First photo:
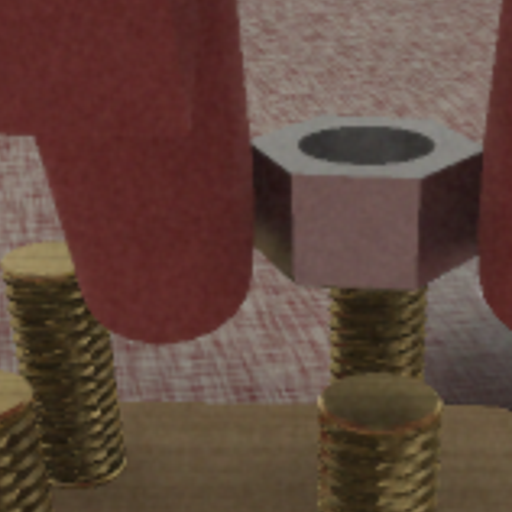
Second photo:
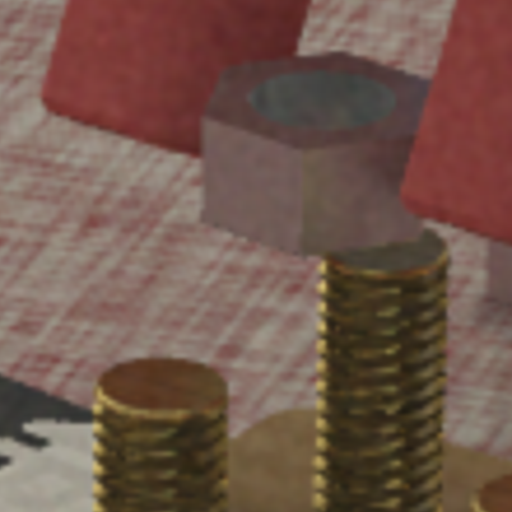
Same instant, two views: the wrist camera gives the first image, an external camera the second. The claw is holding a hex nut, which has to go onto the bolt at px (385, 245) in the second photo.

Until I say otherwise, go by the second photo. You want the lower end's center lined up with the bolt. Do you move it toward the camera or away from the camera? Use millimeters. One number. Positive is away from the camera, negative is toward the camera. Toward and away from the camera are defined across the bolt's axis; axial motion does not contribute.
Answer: 10
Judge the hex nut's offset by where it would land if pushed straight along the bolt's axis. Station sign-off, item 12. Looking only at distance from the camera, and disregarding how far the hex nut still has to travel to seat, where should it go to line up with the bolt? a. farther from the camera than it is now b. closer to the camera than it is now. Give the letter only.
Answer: a
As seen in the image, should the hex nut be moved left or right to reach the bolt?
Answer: Right
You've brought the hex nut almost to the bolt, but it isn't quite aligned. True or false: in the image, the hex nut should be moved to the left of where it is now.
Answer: False
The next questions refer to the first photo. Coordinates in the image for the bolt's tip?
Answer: [380, 398]
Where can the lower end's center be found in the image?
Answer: [365, 253]
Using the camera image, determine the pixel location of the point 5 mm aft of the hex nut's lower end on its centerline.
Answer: [366, 190]
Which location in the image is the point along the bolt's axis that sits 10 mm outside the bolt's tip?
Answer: [382, 272]
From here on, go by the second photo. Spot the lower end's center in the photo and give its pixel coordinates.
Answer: [320, 207]
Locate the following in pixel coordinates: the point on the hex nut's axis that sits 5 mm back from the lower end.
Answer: [321, 144]
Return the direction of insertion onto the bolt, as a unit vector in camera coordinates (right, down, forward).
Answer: [-0.01, 0.88, 0.47]
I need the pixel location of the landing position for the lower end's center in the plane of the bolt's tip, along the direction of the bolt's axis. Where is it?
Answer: [318, 300]
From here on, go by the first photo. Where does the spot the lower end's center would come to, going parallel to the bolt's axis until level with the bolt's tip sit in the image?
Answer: [364, 339]
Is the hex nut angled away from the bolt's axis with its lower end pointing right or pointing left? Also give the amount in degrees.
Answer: 0°
